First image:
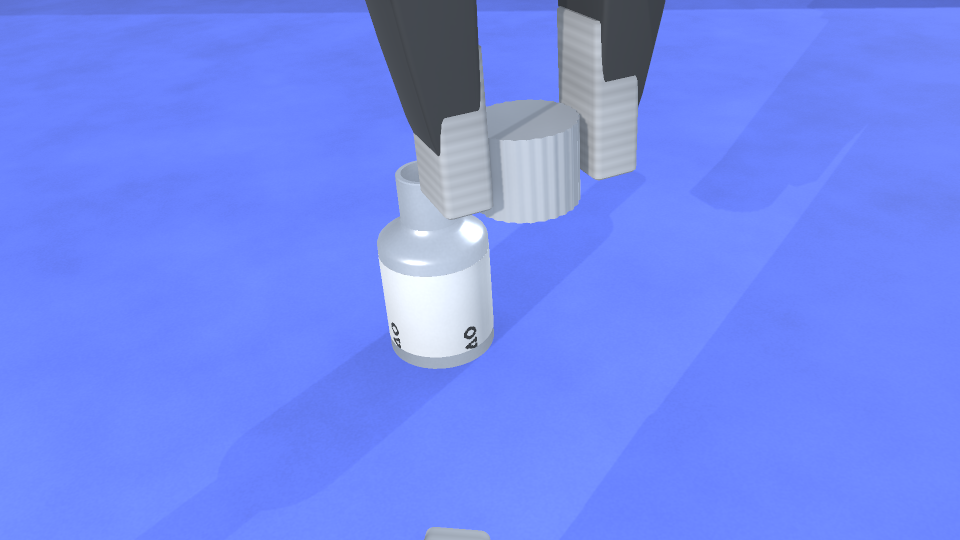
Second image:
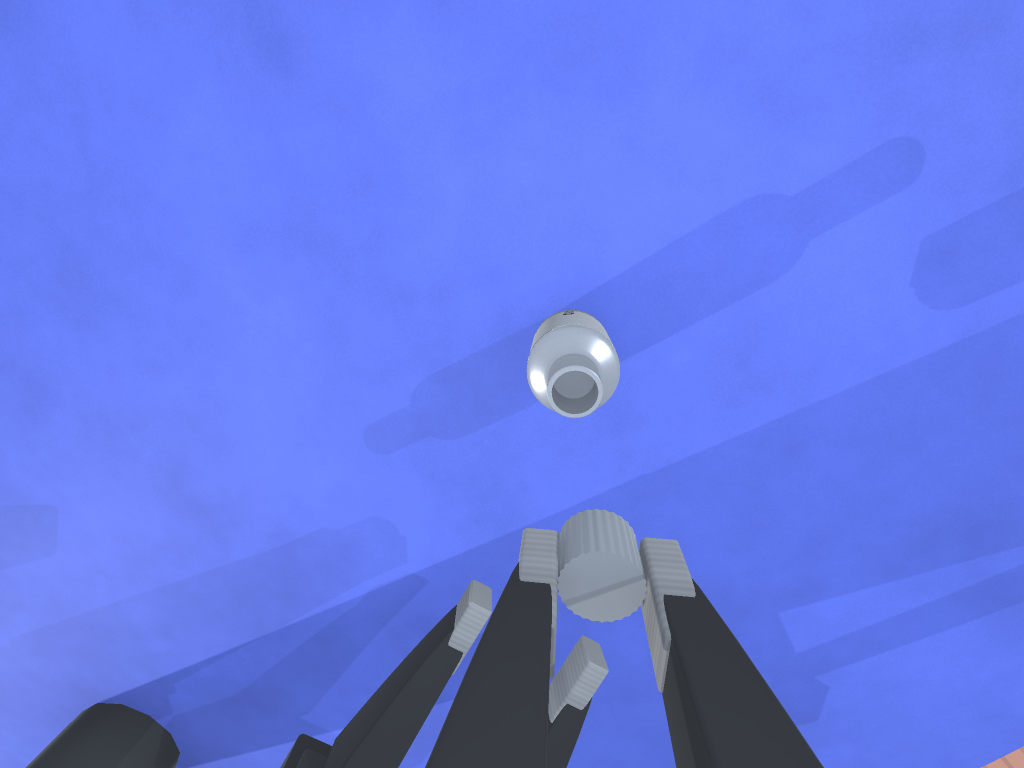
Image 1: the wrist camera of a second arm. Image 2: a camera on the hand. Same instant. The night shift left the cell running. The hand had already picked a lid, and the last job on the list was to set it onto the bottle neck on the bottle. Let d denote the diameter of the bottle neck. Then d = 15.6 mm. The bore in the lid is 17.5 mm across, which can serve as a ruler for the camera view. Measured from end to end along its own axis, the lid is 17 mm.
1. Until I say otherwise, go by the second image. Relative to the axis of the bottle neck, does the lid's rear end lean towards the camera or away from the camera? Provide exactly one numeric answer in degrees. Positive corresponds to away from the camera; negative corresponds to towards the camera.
-0.8
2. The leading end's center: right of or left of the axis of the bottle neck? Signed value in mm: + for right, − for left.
1.4
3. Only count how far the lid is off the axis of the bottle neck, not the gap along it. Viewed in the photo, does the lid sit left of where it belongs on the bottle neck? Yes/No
No
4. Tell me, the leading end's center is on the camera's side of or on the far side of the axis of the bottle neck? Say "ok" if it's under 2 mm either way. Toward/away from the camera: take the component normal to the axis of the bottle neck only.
far side
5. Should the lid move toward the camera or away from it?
toward
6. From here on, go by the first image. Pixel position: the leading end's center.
(526, 198)
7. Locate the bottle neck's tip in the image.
(425, 171)
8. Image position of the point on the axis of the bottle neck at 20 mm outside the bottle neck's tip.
(417, 94)
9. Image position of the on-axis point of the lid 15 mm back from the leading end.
(523, 130)
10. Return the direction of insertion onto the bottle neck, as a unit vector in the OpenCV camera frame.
[0.06, 0.85, 0.53]
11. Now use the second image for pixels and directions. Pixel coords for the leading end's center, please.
(596, 541)
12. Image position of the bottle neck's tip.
(574, 392)
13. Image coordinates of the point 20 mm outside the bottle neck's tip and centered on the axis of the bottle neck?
(577, 422)
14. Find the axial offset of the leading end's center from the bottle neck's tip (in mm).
8.8 mm
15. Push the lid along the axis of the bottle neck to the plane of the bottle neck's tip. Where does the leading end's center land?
(594, 522)
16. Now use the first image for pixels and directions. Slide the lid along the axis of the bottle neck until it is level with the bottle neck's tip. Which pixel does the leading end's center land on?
(527, 235)
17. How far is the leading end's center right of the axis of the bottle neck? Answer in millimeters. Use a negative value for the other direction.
22.6
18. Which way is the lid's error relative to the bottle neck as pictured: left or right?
Right
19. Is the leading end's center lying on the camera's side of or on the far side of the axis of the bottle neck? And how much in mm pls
camera's side, 36.5 mm
